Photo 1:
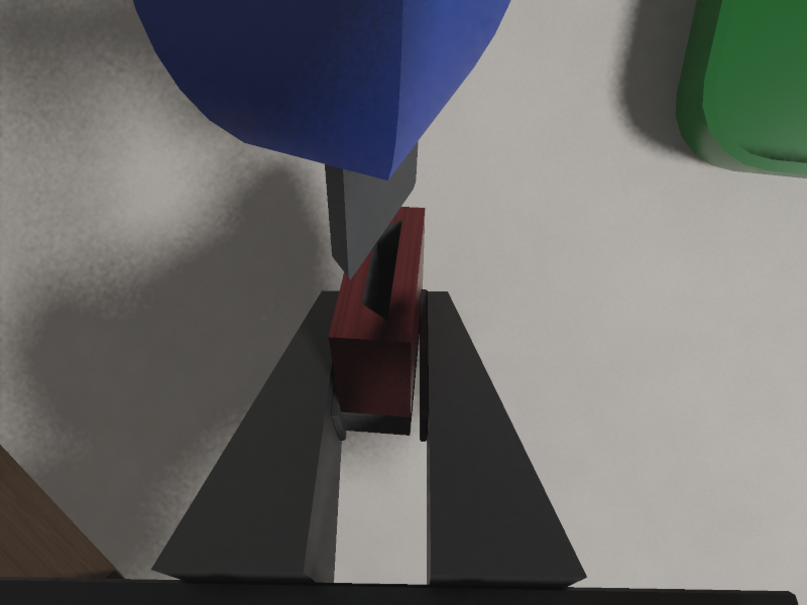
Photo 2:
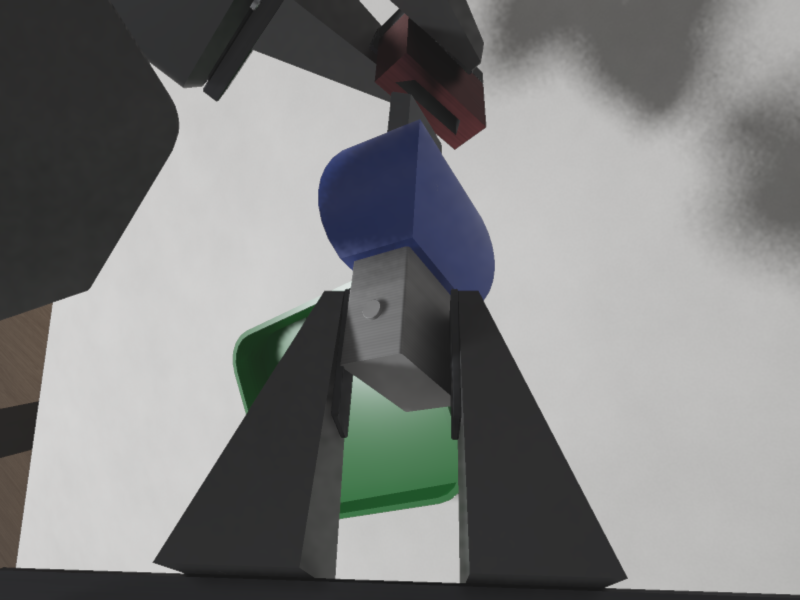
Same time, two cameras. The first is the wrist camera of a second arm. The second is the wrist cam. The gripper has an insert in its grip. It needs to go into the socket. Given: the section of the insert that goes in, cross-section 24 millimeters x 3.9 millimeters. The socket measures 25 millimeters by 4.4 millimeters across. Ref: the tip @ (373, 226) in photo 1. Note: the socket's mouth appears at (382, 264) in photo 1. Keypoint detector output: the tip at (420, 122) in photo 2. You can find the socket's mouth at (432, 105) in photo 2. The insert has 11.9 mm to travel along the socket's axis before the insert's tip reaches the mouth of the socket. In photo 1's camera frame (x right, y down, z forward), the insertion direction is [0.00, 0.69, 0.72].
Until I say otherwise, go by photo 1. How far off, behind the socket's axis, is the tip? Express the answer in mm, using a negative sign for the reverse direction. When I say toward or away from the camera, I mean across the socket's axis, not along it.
-5
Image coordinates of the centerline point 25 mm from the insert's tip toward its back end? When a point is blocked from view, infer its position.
(371, 52)
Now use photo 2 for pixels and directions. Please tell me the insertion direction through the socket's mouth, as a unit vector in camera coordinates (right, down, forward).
[0.04, -0.84, 0.54]
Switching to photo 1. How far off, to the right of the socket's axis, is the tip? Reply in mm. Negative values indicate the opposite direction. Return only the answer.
-1
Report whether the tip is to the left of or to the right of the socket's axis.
left
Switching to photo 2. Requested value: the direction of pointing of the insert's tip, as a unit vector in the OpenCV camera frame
[0.06, -0.85, 0.52]
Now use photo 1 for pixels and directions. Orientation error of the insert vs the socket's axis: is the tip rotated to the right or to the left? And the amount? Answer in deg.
left, 2°
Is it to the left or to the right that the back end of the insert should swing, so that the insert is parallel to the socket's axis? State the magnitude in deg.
left, 2°
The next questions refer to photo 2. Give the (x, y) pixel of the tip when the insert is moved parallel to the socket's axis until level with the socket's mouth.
(421, 93)
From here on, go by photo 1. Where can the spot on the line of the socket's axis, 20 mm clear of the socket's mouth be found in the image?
(378, 159)
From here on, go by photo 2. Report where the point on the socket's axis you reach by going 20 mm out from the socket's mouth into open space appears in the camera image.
(432, 154)
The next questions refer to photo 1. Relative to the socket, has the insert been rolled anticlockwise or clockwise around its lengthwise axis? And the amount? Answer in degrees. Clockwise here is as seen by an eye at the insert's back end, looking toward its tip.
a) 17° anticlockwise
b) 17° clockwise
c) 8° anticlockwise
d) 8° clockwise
b
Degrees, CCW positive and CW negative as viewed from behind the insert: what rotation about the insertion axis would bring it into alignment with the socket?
17°
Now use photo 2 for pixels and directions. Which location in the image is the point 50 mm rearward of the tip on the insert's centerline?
(410, 279)
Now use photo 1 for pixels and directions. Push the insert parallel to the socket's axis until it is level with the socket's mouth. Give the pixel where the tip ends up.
(376, 285)
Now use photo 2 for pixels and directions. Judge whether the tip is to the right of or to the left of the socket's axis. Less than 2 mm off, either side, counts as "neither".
left
